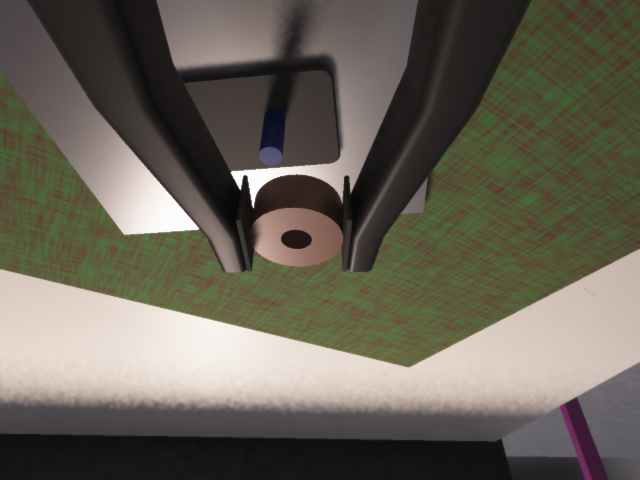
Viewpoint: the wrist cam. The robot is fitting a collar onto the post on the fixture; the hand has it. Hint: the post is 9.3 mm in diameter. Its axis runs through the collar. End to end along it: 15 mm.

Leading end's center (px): (298,206)
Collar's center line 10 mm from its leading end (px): (297,228)
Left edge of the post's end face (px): (258,155)
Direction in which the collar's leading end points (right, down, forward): [0.00, -0.78, 0.63]
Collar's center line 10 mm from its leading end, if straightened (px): (297,228)
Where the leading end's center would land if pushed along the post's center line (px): (300,151)

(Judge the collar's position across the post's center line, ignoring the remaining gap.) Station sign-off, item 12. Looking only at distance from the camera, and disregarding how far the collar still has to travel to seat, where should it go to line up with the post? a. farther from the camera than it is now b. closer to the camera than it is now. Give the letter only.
a

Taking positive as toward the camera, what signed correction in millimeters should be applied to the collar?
-3.9 mm
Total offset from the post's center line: 12.0 mm
